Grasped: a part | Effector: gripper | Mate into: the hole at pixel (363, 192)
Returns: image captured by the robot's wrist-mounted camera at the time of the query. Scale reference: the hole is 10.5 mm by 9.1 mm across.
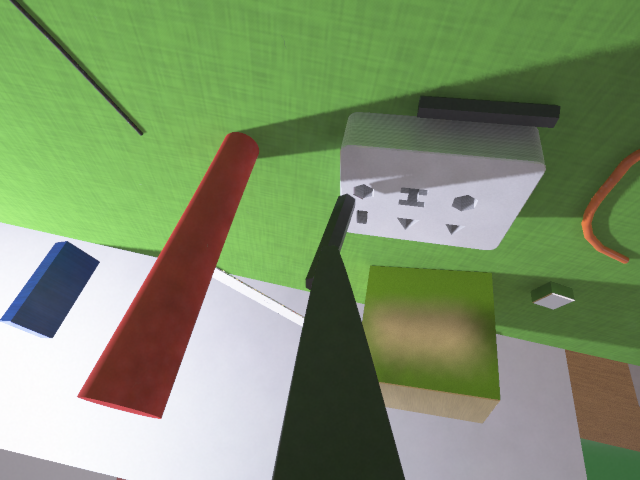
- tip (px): (346, 201)
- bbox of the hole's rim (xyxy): [354, 185, 372, 198]
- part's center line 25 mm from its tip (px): (334, 235)
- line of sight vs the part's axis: 39°
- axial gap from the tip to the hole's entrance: 7.6 mm
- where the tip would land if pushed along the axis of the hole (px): (349, 190)
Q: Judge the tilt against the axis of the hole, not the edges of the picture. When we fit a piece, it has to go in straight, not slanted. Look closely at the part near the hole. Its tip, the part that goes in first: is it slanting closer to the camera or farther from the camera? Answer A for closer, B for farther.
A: B
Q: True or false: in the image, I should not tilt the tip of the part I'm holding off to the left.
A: False
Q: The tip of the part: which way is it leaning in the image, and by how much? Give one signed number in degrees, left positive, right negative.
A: -5°
